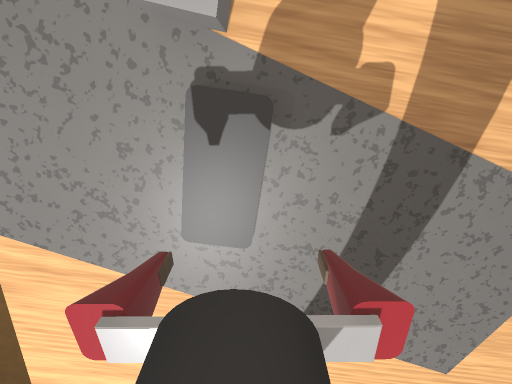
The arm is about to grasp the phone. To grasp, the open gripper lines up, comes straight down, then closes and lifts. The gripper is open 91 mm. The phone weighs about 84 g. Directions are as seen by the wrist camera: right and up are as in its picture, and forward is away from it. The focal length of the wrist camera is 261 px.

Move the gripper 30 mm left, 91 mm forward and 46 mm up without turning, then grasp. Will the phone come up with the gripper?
Yes

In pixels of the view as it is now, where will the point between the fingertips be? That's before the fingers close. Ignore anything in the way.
(217, 186)
